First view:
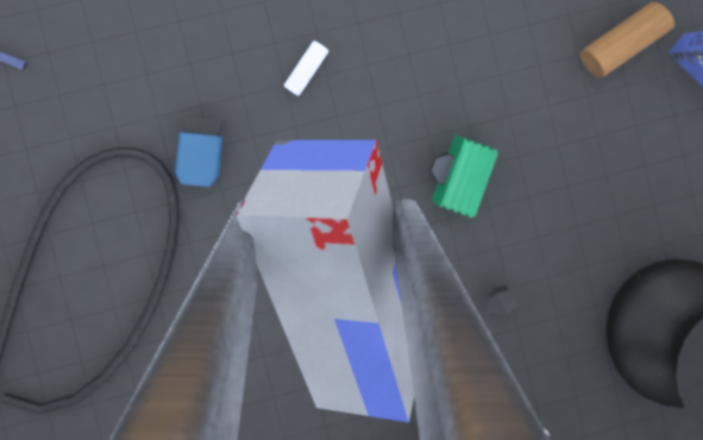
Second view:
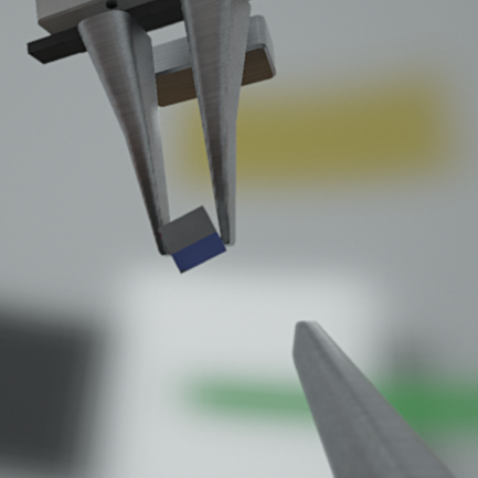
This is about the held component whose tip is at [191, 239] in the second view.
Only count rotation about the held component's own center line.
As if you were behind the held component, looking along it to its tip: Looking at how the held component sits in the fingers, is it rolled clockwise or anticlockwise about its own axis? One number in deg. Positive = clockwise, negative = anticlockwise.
17

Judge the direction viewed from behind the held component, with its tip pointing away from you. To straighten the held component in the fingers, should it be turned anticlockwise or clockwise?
Anticlockwise

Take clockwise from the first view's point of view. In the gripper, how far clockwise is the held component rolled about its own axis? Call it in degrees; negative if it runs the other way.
17

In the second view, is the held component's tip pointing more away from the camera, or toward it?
Toward

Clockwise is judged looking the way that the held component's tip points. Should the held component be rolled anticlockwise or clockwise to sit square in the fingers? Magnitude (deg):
Anticlockwise, 17°
